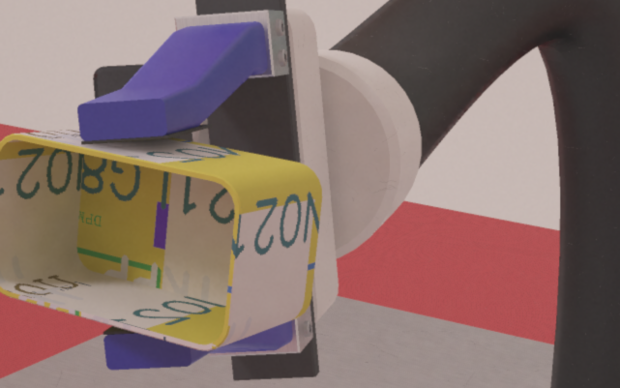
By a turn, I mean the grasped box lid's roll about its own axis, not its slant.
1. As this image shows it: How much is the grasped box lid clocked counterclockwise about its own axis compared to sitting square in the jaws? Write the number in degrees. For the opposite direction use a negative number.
-11
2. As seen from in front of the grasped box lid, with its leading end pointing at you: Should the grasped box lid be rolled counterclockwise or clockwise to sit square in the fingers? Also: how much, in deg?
Counterclockwise, 11 deg
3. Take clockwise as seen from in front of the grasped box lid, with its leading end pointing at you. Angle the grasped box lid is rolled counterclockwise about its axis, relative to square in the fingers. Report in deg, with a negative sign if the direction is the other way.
-11
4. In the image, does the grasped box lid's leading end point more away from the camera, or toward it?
Toward
